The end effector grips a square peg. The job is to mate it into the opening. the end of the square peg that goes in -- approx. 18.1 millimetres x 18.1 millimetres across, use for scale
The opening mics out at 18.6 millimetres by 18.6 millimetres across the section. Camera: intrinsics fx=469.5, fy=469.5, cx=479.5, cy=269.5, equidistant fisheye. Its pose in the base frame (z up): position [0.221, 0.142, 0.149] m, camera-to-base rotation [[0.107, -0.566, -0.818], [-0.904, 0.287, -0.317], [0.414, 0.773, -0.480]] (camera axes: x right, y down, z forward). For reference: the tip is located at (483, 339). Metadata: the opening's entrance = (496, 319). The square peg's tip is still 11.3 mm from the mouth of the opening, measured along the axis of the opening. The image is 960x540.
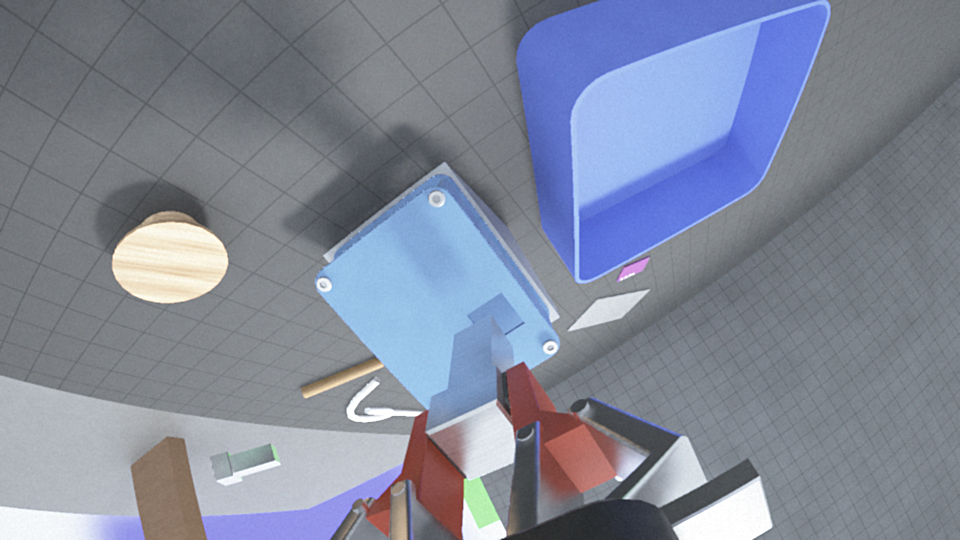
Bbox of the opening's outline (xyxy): [466, 292, 524, 344]
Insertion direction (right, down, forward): [-0.02, -0.35, 0.94]
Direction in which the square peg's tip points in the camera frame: [0.01, -0.37, 0.93]
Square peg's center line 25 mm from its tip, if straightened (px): (485, 371)
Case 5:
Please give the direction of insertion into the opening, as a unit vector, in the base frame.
[-0.57, -0.38, -0.73]
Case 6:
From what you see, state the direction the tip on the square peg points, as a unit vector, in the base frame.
[-0.55, -0.41, -0.73]
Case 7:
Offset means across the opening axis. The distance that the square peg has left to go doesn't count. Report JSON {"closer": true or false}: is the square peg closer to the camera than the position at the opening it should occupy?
{"closer": false}
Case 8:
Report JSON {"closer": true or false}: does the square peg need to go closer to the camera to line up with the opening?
{"closer": true}
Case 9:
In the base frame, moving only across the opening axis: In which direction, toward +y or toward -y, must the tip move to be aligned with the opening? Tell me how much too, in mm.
5.8 mm -y
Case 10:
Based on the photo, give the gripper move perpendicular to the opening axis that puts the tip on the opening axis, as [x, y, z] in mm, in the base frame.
[3.9, -5.8, 0.0]
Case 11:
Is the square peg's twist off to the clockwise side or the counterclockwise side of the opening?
clockwise
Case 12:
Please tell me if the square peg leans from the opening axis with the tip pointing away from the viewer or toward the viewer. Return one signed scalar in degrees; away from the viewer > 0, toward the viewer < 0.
-1
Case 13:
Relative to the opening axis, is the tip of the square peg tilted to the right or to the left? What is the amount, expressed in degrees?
2 deg right
